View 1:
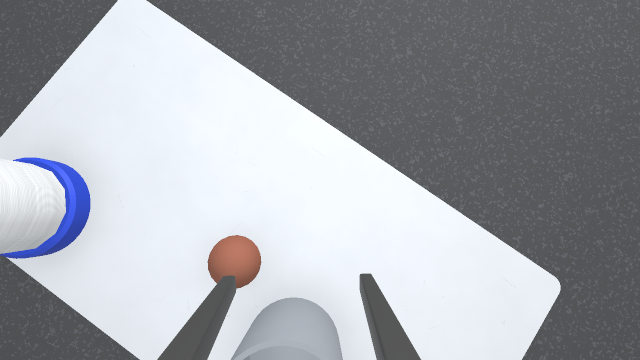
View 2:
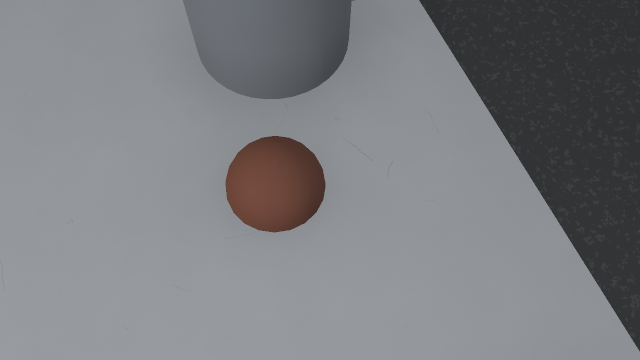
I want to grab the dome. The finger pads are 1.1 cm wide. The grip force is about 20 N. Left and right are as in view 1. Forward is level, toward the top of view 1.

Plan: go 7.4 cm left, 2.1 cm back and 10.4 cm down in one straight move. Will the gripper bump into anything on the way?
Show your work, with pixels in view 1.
Path of the gripper's tip: [297, 282] to [220, 280]
Height above the table: 12.0 cm to 1.7 cm
After 9.6 cm, a finger hits the mug at [281, 339].
Answer: Yes
